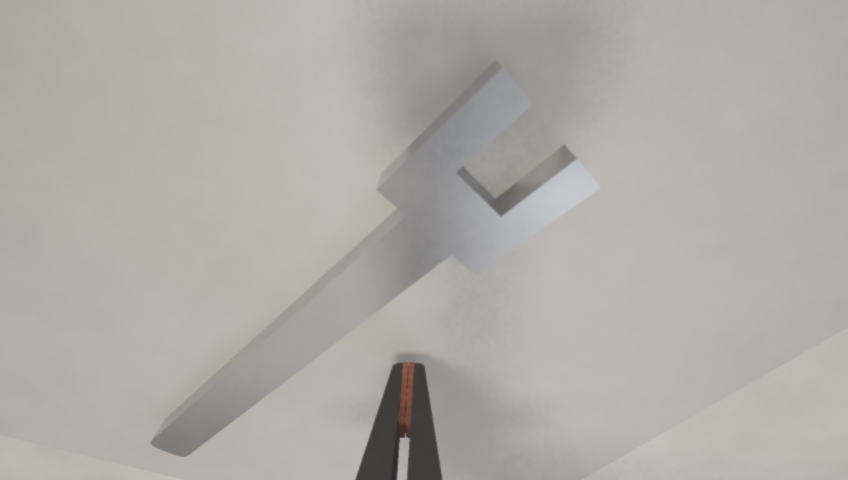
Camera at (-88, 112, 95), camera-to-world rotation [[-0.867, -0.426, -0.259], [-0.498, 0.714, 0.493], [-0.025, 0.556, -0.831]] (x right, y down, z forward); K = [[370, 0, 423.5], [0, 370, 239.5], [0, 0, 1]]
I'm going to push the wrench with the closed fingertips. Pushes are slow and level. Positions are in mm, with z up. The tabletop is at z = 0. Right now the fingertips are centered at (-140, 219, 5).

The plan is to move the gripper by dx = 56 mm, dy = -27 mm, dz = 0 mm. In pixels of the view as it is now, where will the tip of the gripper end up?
(291, 259)

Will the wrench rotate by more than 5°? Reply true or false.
true

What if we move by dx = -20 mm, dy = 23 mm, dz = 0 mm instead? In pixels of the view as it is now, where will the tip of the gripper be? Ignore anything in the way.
(424, 414)

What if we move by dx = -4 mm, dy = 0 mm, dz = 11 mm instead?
(417, 398)
